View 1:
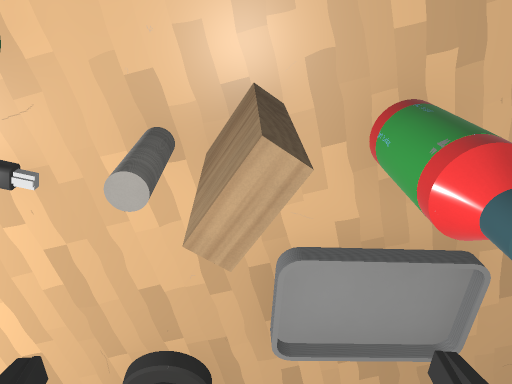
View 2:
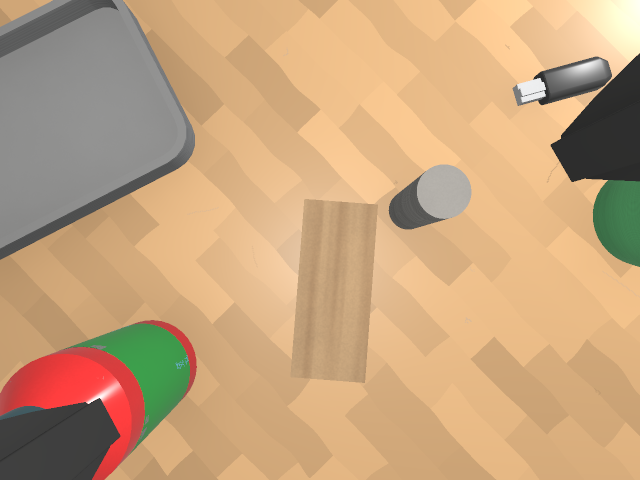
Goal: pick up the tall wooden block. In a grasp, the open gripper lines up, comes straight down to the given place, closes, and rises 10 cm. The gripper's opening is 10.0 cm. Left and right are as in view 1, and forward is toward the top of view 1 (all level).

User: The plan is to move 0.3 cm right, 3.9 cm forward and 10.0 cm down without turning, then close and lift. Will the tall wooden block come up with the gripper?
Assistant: No.

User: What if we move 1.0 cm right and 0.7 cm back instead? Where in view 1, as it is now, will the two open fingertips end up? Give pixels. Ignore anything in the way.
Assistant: [88, 383] and [459, 376]

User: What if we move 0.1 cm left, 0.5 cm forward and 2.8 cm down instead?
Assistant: [79, 280] and [390, 278]
